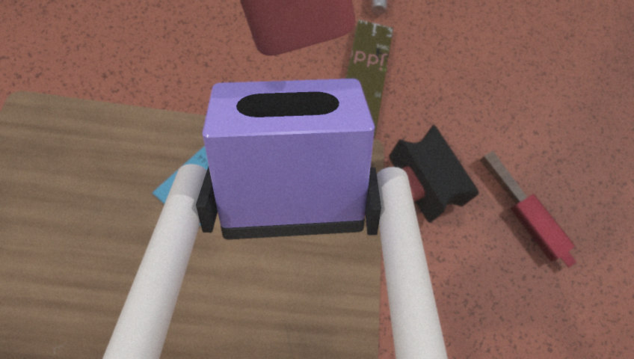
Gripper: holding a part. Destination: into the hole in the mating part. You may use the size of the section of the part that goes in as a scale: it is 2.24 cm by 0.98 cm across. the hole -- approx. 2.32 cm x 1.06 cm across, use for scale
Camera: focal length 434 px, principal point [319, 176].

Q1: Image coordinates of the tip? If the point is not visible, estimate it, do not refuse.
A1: [306, 37]

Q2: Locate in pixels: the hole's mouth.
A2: [288, 103]

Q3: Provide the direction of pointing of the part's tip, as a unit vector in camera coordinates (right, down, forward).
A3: [0.22, 0.74, 0.64]

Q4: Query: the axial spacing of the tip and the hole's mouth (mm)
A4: 12.6 mm

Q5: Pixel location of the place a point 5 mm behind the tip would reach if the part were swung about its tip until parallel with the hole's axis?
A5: [306, 14]

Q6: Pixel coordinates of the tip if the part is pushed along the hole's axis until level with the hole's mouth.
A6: [307, 89]

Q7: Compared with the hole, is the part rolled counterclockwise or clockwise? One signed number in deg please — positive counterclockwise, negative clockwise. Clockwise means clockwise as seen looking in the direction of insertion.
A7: 4

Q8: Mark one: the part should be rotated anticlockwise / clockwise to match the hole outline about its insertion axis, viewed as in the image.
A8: clockwise

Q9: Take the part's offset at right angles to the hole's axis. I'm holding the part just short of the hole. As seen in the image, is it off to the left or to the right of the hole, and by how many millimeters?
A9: To the right, 4.5 mm

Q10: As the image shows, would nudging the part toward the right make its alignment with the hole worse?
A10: Yes

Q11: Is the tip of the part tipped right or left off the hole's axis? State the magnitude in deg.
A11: Right, 13°

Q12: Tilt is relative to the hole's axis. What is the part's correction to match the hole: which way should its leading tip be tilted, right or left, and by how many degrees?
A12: Left, 13 degrees

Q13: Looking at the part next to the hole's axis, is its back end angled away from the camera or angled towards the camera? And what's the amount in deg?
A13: Towards, 1°

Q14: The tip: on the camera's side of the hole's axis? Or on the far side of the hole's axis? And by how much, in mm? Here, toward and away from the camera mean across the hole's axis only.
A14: Far side, 6.6 mm

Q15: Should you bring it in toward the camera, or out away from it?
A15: In toward the camera
